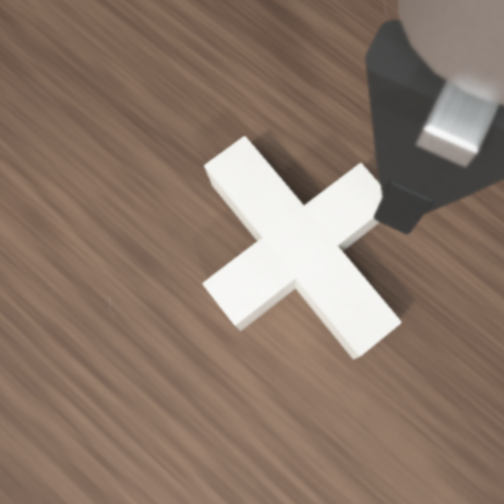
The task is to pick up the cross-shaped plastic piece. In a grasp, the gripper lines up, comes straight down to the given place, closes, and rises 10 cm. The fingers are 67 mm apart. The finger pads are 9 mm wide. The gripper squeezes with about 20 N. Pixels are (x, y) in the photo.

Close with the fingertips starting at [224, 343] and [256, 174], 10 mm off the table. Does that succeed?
No.
